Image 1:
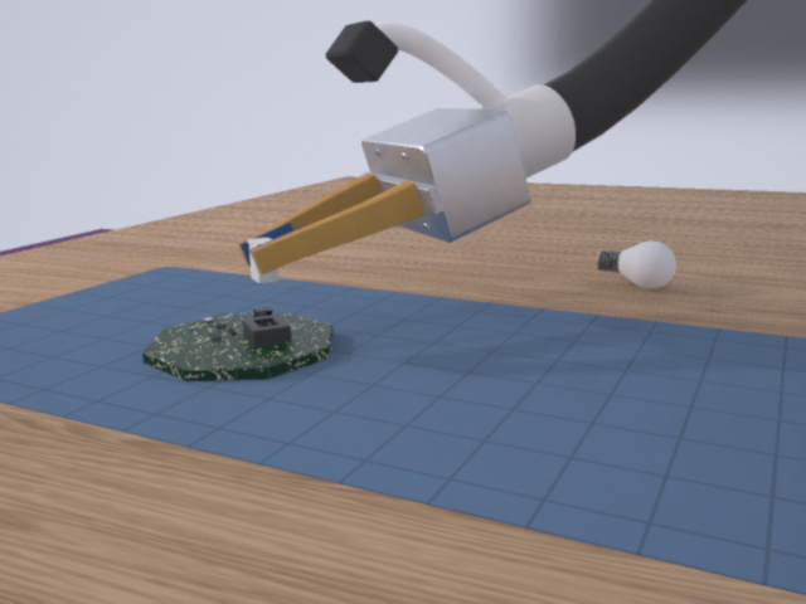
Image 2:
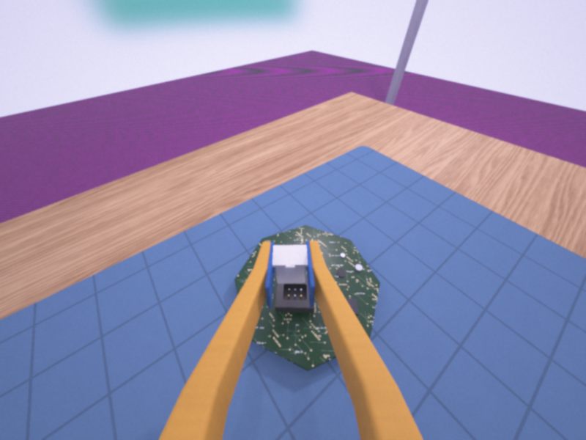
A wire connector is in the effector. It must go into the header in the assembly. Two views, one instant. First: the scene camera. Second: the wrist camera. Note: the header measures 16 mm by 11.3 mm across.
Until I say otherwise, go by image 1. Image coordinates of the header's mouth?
[266, 322]
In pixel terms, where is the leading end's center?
[264, 279]
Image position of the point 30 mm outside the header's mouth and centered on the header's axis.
[262, 270]
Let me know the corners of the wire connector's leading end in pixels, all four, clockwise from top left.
[250, 278], [269, 275], [278, 281], [259, 284]
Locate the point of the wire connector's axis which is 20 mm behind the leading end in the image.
[262, 244]
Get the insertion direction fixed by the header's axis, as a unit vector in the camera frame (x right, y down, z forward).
[0.01, 0.96, 0.26]
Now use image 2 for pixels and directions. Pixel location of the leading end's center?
[290, 274]
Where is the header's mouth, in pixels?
[295, 291]
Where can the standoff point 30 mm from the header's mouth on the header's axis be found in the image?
[294, 270]
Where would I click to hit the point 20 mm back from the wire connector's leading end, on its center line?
[290, 256]
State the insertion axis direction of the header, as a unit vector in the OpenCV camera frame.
[0.01, 0.64, 0.77]
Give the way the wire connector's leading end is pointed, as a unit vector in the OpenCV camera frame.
[0.01, 0.64, 0.77]
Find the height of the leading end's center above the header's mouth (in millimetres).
25 mm
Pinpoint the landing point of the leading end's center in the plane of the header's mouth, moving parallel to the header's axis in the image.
[291, 291]
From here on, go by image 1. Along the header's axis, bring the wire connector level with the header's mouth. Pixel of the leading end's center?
[267, 323]
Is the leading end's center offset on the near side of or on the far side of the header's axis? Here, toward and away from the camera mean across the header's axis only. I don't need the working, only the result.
Near side
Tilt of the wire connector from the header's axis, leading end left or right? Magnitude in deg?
0.0°
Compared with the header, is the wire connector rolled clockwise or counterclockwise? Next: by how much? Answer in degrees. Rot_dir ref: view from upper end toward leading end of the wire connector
Counterclockwise, 2.5°
